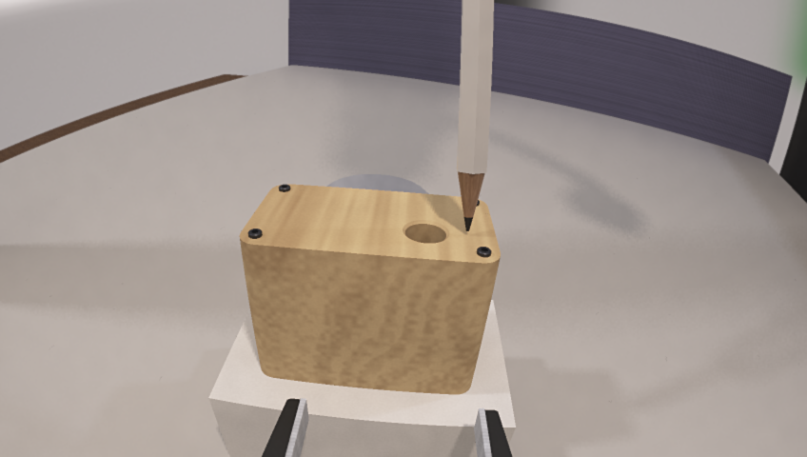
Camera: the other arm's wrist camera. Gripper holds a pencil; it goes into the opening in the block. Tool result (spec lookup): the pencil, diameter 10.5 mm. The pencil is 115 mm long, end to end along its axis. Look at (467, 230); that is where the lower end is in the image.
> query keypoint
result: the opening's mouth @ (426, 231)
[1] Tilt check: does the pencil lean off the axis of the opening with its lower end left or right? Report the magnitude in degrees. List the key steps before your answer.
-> Lower end at (467, 230)
50 mm back along its center line: (475, 75)
If it were straight, that would be at (488, 78)
The difference has a component of 12.1 px left
At about 3.38 px/mm, that's 12.1 / 3.38 = 3.6 mm
Its rear end leans asin(3.6 / 50) = 4° that way, so its lower end points right
Final answer: 4° right

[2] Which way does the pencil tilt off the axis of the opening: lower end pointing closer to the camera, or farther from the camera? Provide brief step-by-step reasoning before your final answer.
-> If it were straight, the pencil would be seen about 62° from end-on
It's seen about 71° from end-on
Its rear end leans 71 - 62 = 9° farther from the camera, so its lower end points closer to the camera
Final answer: closer

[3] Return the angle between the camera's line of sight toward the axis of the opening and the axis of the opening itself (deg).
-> 61

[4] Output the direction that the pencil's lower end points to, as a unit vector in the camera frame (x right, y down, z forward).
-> [-0.02, 0.94, 0.33]

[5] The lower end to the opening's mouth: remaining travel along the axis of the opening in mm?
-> 1.6 mm

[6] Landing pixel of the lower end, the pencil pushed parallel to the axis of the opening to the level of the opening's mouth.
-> (466, 235)
